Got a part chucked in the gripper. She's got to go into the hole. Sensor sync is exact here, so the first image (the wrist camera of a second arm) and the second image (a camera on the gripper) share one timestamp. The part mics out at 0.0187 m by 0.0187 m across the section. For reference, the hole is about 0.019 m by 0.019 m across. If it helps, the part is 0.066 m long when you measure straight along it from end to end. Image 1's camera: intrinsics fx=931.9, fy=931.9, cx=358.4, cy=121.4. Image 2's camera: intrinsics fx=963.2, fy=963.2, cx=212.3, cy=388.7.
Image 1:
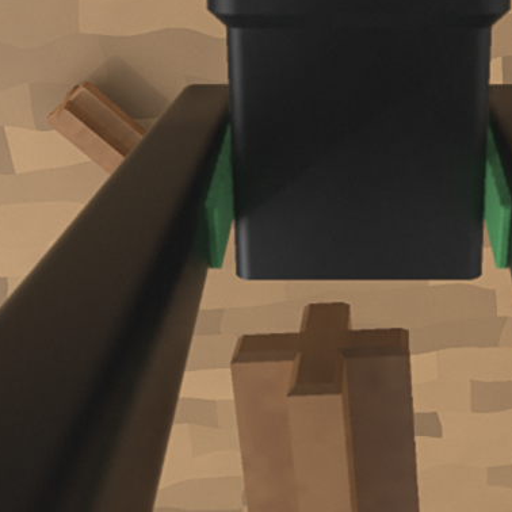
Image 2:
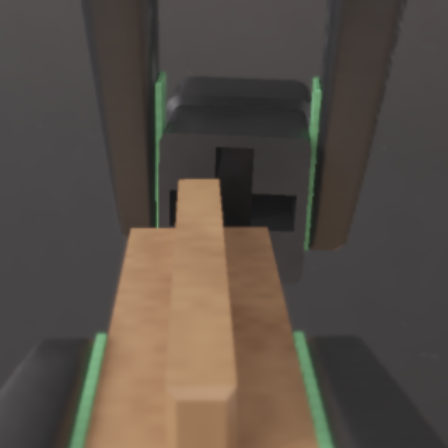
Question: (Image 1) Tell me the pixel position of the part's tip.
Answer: [320, 339]
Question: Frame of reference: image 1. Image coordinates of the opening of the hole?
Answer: [358, 231]
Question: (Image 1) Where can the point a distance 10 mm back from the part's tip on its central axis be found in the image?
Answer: [327, 421]
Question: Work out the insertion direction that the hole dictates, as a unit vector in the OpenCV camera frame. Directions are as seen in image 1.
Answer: [0.00, -0.96, -0.28]
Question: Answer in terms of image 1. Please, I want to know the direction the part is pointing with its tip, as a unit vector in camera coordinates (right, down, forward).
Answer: [-0.07, -0.96, -0.27]
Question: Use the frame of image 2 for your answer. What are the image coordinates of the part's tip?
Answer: [199, 244]
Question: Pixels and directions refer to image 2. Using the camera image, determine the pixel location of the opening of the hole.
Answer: [232, 211]
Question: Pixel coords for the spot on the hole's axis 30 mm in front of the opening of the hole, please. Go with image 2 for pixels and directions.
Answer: [223, 278]
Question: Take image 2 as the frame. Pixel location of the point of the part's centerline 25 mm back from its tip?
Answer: [200, 309]
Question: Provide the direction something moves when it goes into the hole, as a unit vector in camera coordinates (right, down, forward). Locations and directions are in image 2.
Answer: [0.05, -0.44, 0.90]
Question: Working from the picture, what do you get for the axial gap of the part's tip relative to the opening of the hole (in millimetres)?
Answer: 13.1
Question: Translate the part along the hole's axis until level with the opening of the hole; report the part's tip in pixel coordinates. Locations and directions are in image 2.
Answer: [205, 218]
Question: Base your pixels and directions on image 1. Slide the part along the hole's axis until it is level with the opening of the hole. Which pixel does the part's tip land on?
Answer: [319, 225]
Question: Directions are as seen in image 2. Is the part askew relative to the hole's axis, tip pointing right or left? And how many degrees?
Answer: 3.9° left
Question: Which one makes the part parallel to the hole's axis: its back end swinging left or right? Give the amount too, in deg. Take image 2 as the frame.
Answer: 3.9° left
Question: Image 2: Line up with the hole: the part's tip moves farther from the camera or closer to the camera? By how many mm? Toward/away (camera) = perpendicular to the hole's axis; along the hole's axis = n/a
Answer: 1.9 mm closer
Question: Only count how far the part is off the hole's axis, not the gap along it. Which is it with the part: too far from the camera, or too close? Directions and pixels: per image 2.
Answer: Too far from the camera, 1.9 mm.
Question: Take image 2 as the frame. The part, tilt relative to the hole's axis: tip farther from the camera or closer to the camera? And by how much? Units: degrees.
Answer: 1.1° farther
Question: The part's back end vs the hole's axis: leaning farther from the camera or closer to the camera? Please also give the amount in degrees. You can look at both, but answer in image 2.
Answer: 1.1° closer
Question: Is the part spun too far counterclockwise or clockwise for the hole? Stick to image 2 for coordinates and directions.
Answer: Counterclockwise
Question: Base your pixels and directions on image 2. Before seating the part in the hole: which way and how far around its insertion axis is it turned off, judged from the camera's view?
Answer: counterclockwise 2.0°
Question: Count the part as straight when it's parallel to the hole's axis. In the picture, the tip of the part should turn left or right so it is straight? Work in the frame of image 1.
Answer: right
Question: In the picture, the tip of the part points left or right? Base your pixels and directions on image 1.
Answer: left
